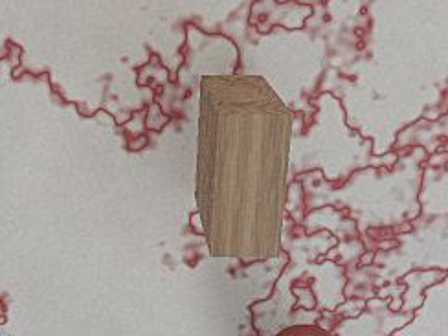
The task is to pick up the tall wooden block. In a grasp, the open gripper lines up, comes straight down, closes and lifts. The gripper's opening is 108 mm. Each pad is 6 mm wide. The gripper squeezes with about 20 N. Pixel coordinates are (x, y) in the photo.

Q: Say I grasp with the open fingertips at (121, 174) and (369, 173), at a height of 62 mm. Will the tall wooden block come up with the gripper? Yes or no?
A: Yes
